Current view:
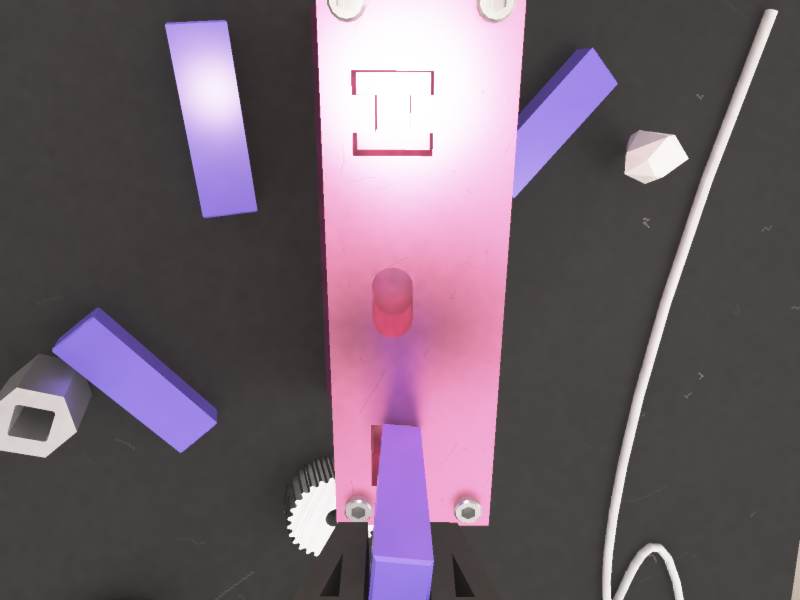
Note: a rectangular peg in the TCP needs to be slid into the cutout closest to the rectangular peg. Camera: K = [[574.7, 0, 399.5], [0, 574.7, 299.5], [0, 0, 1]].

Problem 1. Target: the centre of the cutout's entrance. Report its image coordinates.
(392, 456)
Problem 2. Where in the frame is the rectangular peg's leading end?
(398, 456)
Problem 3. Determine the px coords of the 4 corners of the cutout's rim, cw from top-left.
(370, 424), (413, 425), (412, 485), (371, 485)
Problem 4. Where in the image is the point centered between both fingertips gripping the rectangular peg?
(397, 543)
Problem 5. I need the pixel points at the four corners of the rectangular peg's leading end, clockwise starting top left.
(385, 425), (418, 428), (411, 487), (378, 484)
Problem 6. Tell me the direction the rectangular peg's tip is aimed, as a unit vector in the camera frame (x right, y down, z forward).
[0.00, -0.15, 0.99]
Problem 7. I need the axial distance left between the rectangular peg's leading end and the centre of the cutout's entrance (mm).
1.6 mm
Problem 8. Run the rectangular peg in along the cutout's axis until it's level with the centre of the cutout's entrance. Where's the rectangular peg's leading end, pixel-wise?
(398, 452)
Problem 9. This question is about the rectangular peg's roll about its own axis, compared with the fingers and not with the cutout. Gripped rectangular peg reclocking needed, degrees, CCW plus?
+6°
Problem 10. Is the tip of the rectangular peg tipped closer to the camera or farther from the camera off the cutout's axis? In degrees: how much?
farther, 11°
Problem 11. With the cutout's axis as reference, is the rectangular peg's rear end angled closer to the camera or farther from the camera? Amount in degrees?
closer, 11°
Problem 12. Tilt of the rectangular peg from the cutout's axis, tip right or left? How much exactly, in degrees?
0°
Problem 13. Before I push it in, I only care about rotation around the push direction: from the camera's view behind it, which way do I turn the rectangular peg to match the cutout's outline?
Counterclockwise
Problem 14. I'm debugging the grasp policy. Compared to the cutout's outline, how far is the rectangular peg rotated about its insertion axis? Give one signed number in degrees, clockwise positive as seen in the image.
6°
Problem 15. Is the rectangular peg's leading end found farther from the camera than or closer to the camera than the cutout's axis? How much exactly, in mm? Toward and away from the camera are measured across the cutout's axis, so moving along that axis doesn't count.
closer, 1.0 mm
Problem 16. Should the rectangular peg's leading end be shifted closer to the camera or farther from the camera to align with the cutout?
farther
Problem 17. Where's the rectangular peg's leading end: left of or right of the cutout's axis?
right
